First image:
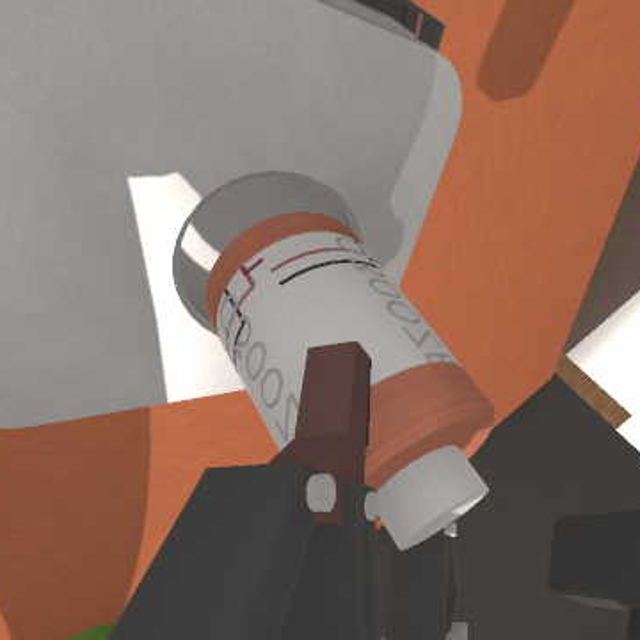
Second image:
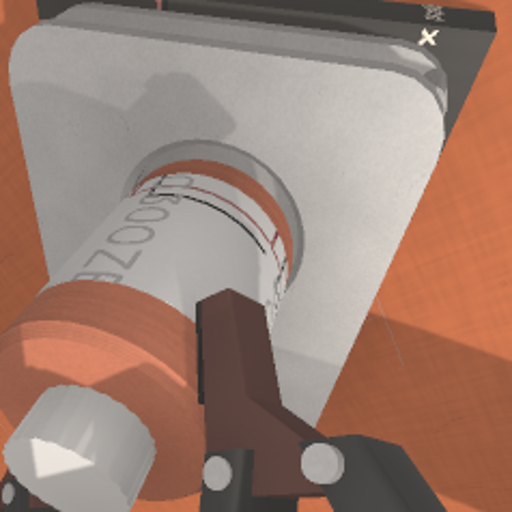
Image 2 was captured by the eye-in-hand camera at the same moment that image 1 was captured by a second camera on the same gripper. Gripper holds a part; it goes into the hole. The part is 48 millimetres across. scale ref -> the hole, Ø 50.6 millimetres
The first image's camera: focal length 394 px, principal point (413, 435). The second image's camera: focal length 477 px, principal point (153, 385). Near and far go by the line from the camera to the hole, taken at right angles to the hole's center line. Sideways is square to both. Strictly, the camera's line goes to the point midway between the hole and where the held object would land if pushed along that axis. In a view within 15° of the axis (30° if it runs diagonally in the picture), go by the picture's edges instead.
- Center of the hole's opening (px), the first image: (278, 273)
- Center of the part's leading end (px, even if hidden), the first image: (290, 289)
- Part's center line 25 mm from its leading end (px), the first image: (331, 349)
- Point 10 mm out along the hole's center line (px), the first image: (292, 295)
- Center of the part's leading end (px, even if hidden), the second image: (204, 247)
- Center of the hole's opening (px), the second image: (205, 240)
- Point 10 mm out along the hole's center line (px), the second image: (193, 259)
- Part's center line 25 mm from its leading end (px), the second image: (173, 299)
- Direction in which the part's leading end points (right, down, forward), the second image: [0.37, -0.69, 0.62]
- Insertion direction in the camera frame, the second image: [0.39, -0.71, 0.59]
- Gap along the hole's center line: 5.4 mm
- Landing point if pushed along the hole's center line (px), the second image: (211, 236)
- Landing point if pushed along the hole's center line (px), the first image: (283, 277)
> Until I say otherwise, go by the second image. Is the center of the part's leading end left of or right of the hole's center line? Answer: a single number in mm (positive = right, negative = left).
0.8
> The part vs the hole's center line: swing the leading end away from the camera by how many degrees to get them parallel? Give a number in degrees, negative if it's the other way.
-3
